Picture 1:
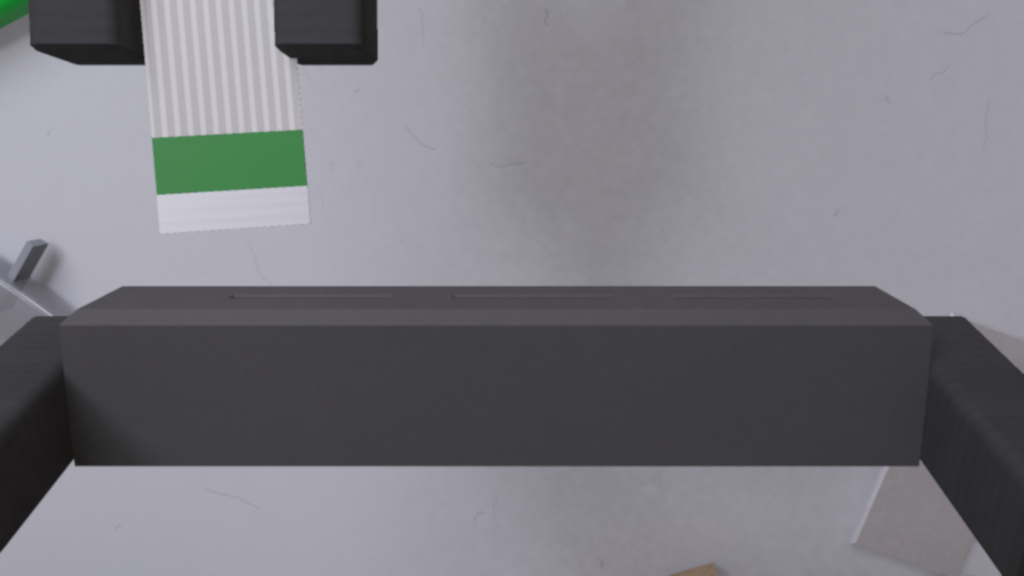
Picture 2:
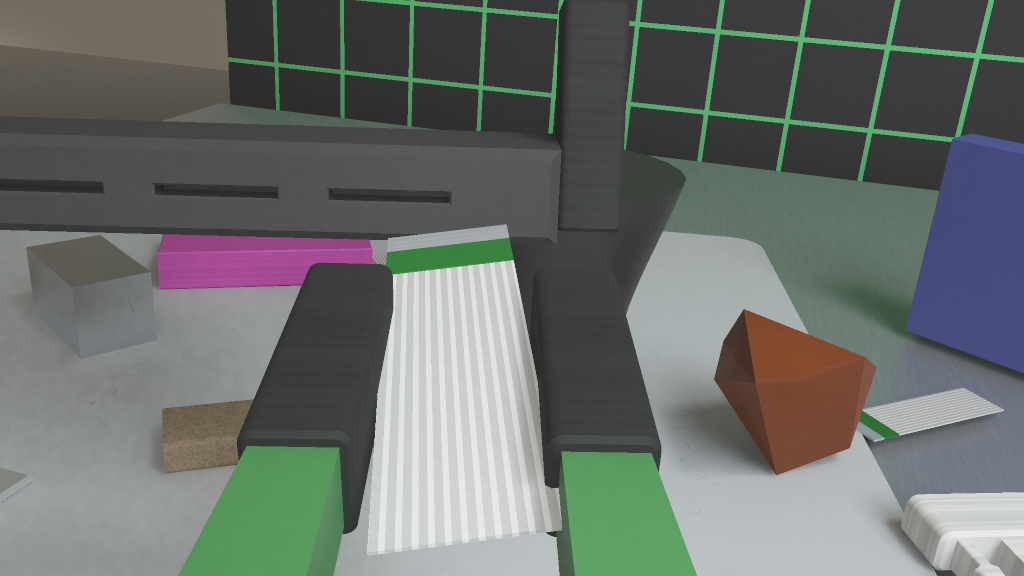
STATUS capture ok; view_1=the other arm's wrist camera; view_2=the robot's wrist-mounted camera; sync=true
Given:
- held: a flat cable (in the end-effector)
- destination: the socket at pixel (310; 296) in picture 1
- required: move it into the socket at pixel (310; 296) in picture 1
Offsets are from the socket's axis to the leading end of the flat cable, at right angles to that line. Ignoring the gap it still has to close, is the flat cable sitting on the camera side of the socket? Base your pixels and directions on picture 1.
No

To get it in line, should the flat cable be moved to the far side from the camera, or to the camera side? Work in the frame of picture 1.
To the camera side, 5.1 mm.

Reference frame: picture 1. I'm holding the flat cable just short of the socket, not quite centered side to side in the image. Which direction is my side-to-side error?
Leftward.

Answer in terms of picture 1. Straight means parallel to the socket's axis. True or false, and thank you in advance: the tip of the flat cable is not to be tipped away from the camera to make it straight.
False

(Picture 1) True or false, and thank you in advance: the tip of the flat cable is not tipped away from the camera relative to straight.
True

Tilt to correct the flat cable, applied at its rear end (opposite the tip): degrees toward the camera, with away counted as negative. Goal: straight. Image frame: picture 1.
11.3°
